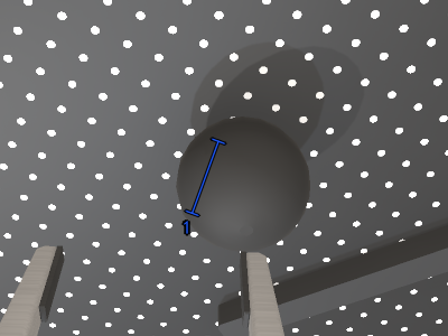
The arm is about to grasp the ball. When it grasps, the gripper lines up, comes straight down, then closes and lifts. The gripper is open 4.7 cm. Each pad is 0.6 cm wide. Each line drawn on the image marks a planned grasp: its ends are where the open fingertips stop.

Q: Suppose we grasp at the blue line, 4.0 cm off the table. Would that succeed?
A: No
